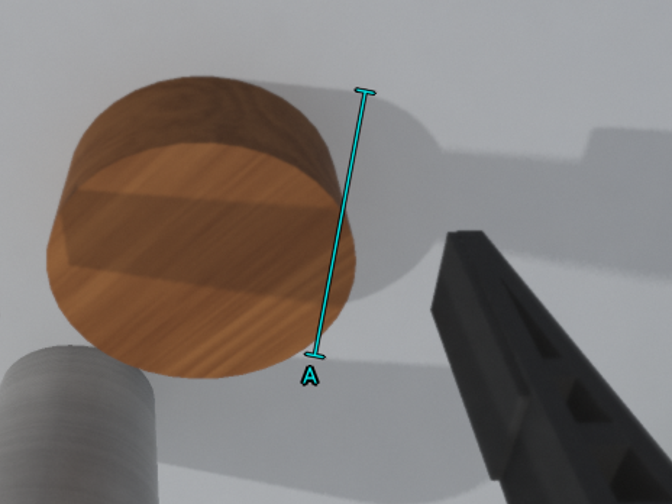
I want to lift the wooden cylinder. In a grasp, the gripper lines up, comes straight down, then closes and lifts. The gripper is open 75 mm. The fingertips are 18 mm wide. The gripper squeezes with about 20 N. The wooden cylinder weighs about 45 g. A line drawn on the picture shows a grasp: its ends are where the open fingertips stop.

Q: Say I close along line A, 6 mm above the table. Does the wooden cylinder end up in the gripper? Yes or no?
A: No
